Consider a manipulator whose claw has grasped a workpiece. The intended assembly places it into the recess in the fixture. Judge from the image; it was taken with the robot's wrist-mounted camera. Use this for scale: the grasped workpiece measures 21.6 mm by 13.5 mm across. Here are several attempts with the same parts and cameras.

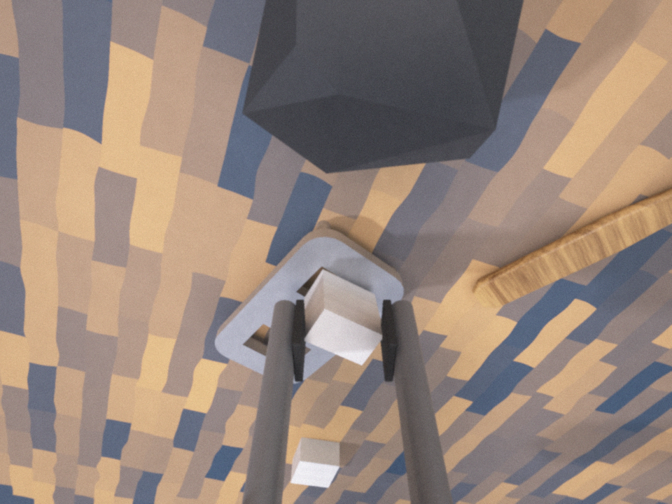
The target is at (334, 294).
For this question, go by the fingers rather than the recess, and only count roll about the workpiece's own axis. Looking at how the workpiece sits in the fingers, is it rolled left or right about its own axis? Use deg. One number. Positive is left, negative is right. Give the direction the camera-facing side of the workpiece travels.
-30
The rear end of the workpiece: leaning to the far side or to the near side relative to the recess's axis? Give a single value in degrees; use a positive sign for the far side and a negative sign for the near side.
-9
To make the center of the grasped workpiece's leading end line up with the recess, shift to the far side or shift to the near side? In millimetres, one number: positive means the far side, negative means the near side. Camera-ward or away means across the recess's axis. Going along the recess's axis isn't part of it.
1.3

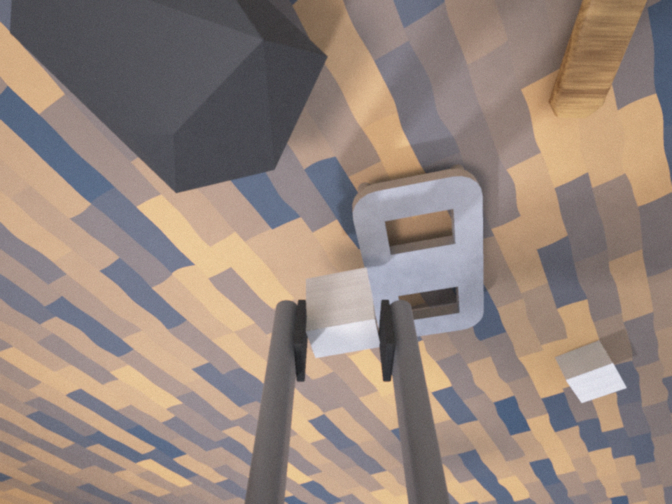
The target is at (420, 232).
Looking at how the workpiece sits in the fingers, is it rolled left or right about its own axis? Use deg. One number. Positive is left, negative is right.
12
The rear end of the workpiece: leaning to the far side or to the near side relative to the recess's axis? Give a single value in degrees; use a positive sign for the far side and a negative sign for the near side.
0
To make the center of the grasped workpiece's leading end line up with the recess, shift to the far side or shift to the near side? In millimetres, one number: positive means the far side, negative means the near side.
-11.9
